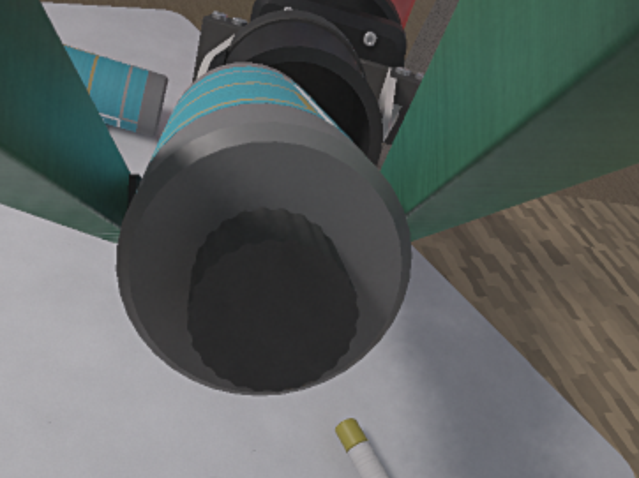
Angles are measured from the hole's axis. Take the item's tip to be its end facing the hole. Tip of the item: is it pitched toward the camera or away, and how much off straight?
Away, 7°
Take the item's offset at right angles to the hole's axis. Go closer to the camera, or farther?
Farther.
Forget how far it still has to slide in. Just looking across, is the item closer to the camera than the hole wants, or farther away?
closer
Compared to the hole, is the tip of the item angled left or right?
Left.
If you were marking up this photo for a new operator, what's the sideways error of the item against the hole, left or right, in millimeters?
Left, 13.7 mm
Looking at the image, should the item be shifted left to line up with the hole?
No
